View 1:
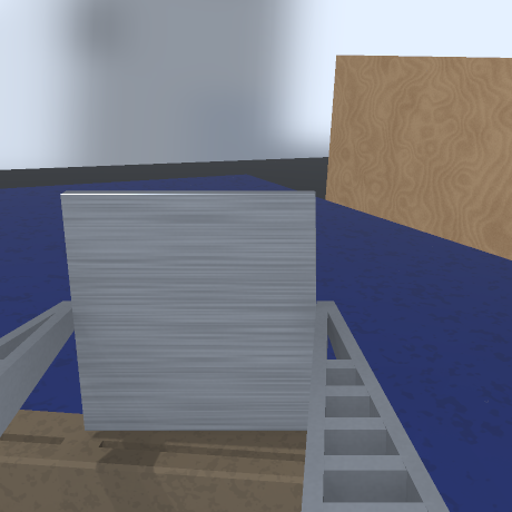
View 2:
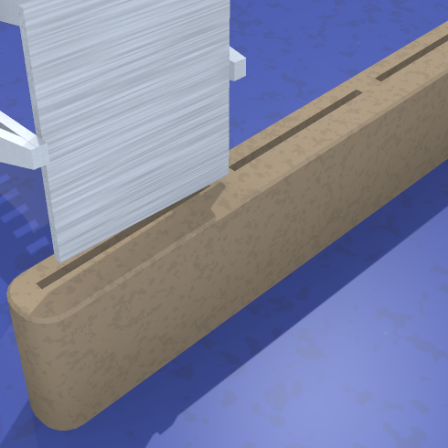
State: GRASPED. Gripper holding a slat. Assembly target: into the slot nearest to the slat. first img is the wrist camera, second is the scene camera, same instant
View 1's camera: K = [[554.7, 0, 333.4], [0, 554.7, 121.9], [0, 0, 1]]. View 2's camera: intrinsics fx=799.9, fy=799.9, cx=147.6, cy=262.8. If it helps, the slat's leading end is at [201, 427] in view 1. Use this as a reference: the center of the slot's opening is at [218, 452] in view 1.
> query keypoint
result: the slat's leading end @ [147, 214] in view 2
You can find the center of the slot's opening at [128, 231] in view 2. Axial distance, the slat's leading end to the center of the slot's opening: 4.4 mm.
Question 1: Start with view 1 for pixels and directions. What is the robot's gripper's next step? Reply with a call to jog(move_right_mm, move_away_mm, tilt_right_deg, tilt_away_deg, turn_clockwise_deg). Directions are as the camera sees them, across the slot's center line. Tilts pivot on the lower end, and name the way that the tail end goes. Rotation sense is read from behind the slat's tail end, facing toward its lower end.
jog(4.3, -3.0, 6, 7, 0)
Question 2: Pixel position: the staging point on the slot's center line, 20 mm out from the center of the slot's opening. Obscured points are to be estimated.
[223, 373]
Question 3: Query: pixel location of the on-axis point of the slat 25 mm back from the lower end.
[196, 336]
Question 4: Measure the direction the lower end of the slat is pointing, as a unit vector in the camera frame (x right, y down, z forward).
[0.00, 0.98, 0.20]
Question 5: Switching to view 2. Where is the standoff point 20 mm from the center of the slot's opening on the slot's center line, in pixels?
[125, 170]
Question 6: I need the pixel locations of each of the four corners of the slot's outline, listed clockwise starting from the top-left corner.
[35, 283], [204, 181], [211, 185], [42, 289]
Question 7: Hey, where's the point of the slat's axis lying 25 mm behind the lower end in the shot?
[142, 125]
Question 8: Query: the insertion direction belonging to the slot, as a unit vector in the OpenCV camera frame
[0.02, 0.71, 0.70]
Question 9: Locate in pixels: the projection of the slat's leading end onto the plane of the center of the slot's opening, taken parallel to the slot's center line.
[148, 227]
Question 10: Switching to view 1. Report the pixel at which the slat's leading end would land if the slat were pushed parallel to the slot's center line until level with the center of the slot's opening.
[200, 444]
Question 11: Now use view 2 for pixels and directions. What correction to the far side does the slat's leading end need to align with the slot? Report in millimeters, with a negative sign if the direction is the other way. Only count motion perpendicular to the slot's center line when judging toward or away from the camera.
-1.3
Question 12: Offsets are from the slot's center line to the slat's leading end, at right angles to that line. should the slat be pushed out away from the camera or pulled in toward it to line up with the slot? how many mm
pulled in toward the camera, 1.3 mm
